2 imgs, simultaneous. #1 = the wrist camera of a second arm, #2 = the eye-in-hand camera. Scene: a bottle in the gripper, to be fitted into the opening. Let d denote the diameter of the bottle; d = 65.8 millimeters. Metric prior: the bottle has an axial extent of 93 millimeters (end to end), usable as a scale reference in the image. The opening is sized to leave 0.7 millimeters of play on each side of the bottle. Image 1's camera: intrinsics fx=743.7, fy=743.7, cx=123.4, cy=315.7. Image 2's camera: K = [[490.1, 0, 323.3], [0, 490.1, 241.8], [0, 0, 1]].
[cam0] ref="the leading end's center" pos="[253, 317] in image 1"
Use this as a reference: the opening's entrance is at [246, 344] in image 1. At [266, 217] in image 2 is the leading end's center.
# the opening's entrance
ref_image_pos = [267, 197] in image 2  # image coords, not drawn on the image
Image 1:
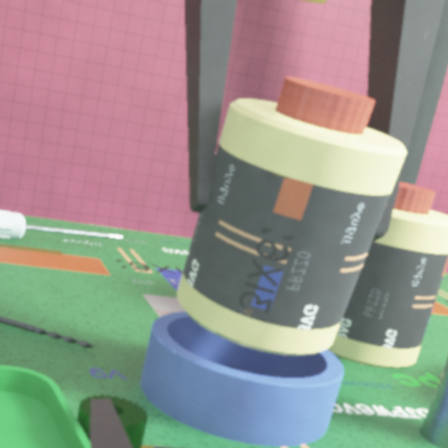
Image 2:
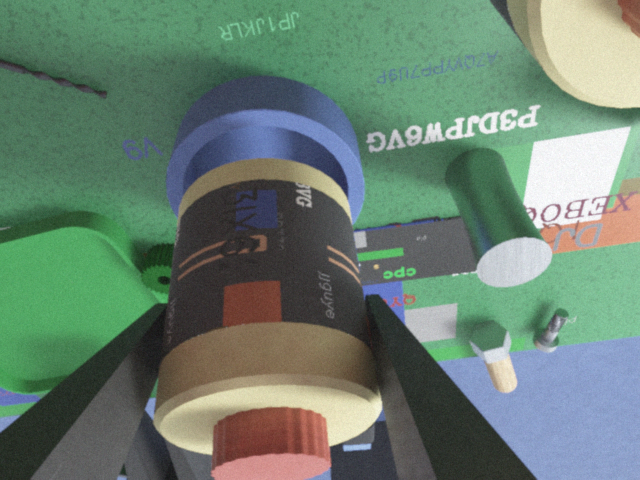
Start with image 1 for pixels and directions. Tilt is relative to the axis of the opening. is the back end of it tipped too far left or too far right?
right

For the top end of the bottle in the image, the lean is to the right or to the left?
right

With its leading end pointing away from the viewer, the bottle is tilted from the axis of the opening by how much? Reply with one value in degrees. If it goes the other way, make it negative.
6
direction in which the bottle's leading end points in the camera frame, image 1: [-0.23, 0.89, 0.40]
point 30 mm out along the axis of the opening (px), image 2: [264, 250]
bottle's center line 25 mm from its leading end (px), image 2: [267, 269]
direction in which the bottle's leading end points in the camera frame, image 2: [-0.09, -0.79, 0.61]
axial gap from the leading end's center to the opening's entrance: 12.0 mm
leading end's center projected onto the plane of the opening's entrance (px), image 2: [267, 197]
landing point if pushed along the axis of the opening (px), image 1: [246, 344]

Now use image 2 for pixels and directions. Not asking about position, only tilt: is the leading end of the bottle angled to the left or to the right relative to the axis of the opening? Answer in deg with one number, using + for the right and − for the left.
-3

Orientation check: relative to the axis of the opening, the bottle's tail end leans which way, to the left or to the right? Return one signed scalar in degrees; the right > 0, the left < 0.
3
